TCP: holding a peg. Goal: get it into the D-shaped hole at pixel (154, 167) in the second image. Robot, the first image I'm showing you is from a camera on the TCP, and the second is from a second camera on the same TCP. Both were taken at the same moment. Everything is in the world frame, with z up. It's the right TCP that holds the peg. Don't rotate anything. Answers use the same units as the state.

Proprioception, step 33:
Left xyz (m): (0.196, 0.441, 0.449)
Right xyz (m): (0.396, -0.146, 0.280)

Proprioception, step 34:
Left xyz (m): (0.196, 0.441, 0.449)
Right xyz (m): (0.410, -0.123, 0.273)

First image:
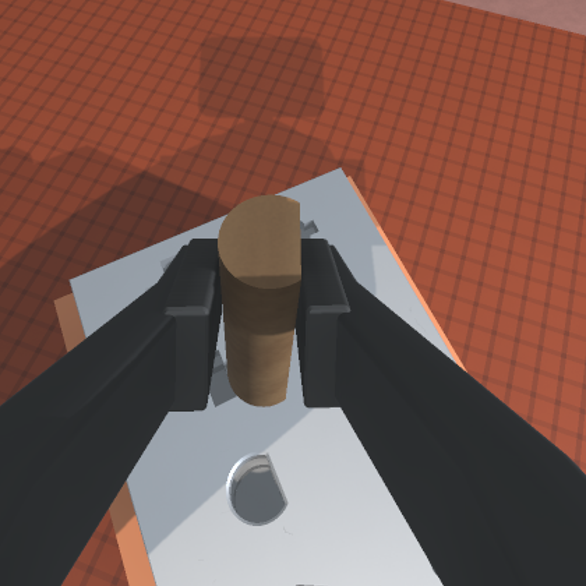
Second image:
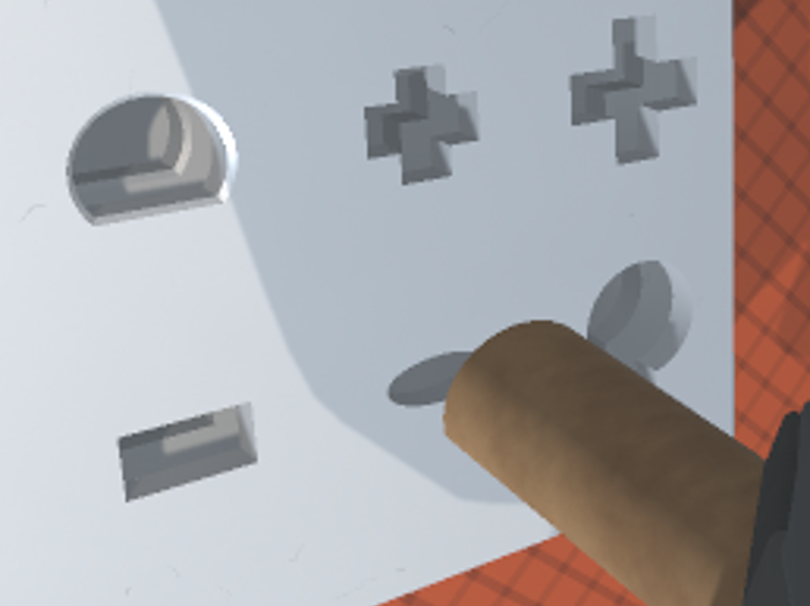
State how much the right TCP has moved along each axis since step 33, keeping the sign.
(0.014, 0.023, -0.007)
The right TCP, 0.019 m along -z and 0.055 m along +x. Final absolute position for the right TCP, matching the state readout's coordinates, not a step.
(0.465, -0.123, 0.254)
